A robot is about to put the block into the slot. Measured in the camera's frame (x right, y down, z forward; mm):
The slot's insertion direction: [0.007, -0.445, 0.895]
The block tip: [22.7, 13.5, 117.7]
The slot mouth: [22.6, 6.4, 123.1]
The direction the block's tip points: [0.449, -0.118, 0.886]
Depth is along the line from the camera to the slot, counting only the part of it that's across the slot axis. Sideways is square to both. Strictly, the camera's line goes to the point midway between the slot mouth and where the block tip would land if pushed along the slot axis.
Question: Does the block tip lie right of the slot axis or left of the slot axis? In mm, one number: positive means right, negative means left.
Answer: -1
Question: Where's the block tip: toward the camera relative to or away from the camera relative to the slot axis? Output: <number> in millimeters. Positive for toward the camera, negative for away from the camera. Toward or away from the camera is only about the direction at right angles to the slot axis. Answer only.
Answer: -4
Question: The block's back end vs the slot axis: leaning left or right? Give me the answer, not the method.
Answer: Left
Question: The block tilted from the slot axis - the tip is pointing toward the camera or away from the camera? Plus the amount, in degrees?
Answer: 26 degrees away
